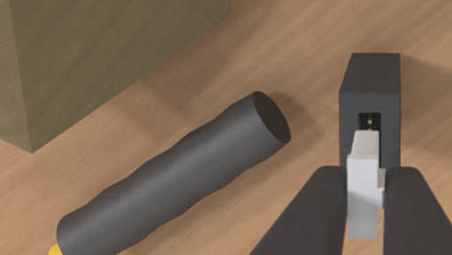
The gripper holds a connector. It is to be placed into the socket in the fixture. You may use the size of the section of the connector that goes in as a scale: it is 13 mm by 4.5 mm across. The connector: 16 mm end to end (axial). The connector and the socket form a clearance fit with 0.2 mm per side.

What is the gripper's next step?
It's lined up and straight, so slide it straight in.
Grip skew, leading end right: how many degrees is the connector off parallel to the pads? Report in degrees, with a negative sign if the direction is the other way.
0
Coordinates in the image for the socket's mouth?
(369,142)
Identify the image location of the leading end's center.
(367,161)
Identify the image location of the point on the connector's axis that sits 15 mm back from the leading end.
(362,196)
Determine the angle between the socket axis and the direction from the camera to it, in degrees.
21 degrees
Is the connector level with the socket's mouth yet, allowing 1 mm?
no
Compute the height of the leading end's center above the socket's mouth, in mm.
10.9 mm
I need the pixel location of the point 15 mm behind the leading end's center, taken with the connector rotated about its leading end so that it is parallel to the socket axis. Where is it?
(362,196)
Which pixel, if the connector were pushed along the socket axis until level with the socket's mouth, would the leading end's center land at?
(369,141)
